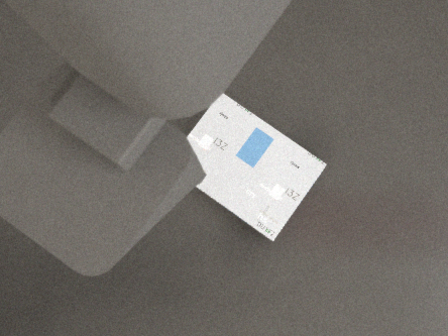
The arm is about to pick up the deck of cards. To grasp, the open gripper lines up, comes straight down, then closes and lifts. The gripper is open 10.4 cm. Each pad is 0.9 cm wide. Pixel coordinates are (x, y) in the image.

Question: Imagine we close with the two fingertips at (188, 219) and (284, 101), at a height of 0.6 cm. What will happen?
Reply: It's held firmly, and lifts cleanly.
